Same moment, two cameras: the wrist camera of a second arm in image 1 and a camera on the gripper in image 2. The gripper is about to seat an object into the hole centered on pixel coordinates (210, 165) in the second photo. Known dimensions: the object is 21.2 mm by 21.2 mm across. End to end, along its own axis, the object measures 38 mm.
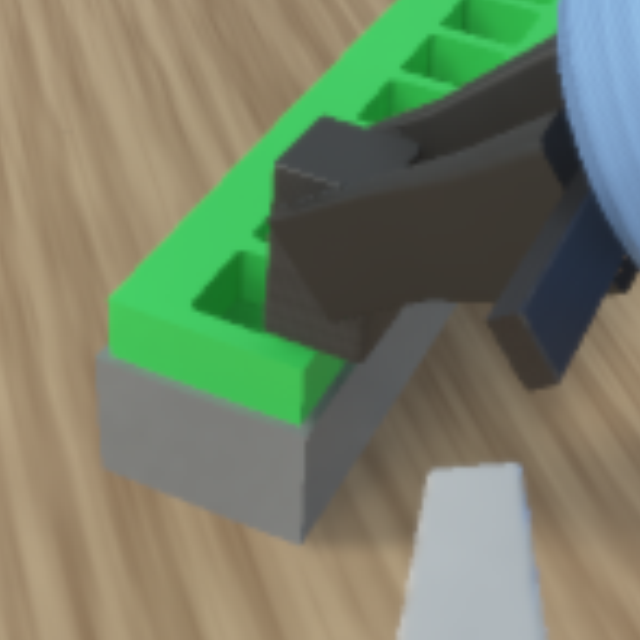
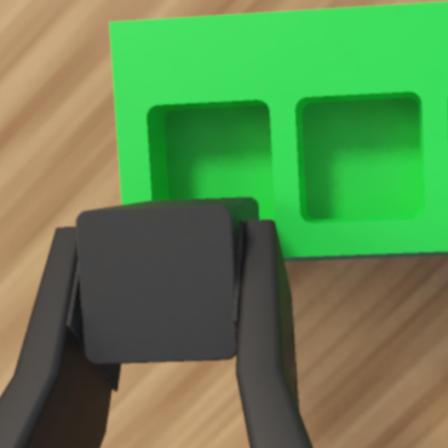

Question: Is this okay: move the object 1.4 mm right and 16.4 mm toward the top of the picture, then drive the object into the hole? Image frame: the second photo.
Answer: Not yet. Tilt the object's tail end 3° left, pivoting on its tip. Then make that move, and push it straight in.

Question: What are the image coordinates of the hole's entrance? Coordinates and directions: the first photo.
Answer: (262, 294)

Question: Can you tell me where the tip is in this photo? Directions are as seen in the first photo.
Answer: (333, 319)

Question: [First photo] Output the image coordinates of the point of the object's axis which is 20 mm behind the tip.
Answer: (341, 235)

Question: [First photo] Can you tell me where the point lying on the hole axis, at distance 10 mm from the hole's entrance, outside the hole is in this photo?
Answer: (264, 254)

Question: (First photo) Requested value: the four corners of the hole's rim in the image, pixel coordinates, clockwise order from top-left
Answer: (239, 247), (336, 280), (288, 343), (186, 307)

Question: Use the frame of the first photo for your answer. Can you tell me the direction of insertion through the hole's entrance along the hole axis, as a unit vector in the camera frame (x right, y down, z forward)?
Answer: [-0.13, 0.85, 0.51]

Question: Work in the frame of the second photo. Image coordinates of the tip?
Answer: (202, 258)

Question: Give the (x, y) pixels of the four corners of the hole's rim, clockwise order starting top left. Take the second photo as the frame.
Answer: (145, 105), (269, 98), (275, 224), (153, 229)

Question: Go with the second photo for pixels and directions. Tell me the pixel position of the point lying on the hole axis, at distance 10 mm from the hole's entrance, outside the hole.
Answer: (199, 164)

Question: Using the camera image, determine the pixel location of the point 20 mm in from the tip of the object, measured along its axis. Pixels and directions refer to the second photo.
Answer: (181, 270)

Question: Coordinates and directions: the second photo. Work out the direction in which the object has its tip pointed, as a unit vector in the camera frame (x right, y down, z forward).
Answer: [0.03, -0.11, 0.99]

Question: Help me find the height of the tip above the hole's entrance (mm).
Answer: 1.6

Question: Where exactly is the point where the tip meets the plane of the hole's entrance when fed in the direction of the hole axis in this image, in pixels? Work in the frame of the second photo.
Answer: (203, 257)

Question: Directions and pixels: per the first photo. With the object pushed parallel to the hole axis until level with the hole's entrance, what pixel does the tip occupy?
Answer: (332, 326)
